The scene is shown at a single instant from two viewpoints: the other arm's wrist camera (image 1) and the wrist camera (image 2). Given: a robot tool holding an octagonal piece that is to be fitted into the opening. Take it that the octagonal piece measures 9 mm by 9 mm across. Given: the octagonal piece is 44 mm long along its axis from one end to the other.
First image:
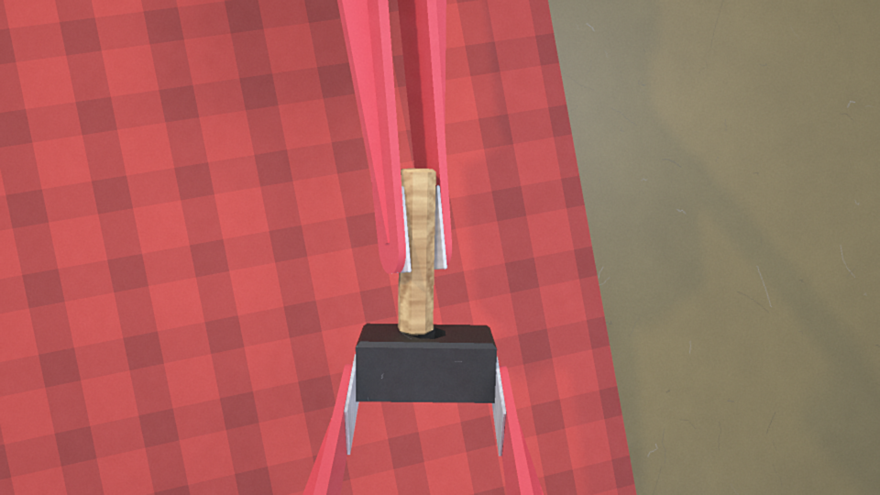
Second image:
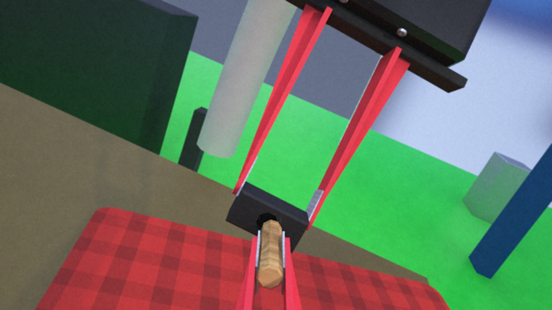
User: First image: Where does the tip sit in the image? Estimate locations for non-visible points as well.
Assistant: (415, 330)
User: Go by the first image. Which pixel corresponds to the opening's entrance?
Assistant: (427, 332)
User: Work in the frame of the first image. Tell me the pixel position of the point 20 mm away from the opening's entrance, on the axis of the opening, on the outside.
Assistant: (428, 260)
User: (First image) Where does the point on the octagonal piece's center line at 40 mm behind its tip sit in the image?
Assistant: (417, 183)
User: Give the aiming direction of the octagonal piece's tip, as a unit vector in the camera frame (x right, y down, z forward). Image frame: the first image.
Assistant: [-0.02, 0.98, 0.18]
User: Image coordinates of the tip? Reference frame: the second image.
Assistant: (271, 228)
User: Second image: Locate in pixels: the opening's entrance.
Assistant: (267, 222)
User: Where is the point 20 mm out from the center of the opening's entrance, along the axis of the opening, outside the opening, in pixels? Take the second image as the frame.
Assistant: (265, 241)
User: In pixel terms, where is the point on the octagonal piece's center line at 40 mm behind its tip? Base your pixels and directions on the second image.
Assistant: (270, 272)
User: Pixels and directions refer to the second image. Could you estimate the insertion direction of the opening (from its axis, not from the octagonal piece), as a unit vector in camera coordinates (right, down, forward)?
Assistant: [0.00, -0.21, 0.98]
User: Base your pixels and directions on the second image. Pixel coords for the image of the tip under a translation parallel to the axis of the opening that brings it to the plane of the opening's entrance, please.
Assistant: (271, 228)
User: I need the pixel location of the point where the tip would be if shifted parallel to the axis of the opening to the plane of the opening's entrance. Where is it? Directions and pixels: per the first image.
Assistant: (415, 330)
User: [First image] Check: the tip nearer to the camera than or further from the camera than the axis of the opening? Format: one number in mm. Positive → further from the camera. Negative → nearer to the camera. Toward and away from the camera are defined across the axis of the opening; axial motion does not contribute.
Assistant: 1.7
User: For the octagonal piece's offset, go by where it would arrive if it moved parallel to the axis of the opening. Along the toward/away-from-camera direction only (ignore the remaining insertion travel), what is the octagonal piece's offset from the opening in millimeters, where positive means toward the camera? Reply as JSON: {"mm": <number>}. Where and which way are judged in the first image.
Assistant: {"mm": -1.7}
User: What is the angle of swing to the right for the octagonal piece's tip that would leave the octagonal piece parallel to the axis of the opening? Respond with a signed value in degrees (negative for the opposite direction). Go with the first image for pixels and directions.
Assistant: 0.0
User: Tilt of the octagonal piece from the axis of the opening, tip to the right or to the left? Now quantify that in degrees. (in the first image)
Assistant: 0.0°
